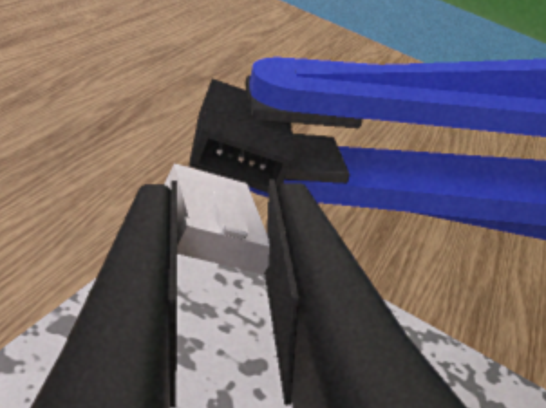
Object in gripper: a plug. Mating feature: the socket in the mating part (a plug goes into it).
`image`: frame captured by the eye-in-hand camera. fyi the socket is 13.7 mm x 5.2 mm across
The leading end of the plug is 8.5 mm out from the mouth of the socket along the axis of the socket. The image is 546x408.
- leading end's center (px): (205, 184)
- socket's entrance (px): (240, 163)
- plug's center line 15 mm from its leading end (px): (223, 240)
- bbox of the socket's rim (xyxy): [198, 137, 283, 188]
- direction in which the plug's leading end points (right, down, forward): [-0.20, -0.47, 0.86]
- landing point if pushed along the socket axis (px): (208, 159)

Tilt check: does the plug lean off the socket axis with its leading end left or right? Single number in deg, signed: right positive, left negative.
-14

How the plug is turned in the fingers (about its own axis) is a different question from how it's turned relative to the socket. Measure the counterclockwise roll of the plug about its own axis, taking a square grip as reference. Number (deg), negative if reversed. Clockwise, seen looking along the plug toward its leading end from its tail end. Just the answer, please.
-23

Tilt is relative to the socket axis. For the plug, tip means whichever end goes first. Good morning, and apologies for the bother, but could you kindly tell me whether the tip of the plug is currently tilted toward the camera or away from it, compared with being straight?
Toward

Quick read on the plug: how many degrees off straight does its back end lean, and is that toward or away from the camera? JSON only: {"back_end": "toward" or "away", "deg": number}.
{"back_end": "away", "deg": 3}

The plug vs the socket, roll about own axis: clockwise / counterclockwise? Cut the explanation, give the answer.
clockwise

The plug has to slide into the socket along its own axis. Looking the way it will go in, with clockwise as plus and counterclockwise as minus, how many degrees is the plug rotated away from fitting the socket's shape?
+5°
